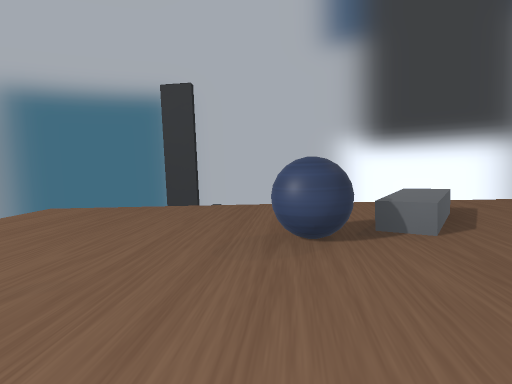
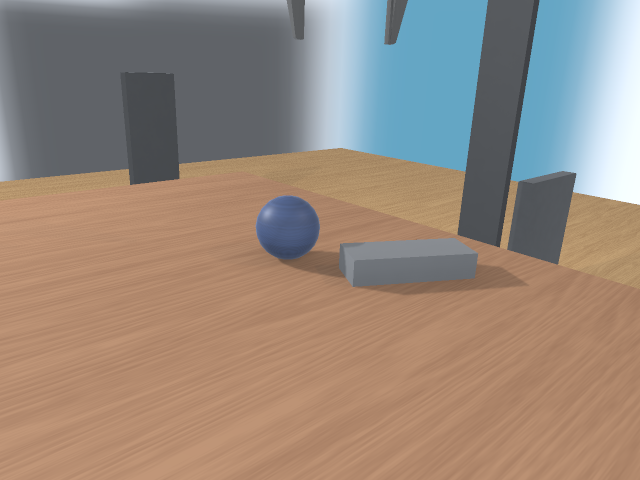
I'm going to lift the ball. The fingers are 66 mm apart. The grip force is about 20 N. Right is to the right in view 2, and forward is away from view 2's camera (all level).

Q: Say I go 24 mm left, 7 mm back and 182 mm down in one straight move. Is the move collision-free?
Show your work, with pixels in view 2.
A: Path of the gripper's tip: (345, 42) to (307, 269)
Height above the table: 184 mm to 1 mm
After 163 mm, a finger hits the block at (349, 245).
Answer: No
